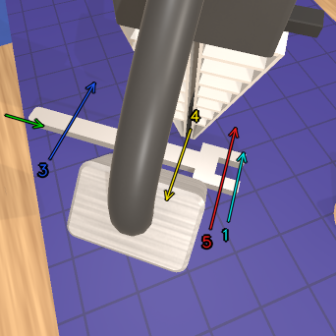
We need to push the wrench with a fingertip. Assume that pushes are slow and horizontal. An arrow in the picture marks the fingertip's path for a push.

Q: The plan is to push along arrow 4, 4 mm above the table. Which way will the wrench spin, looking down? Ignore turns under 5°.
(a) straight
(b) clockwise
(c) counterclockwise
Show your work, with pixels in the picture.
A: The push goes from (190, 129) to (166, 199).
In the picture, it goes mostly down.
The center of mass is at (140, 146).
The push's line passes right of the center of mass.
Pushing down, right of the center of mass, turns it clockwise.
Answer: b
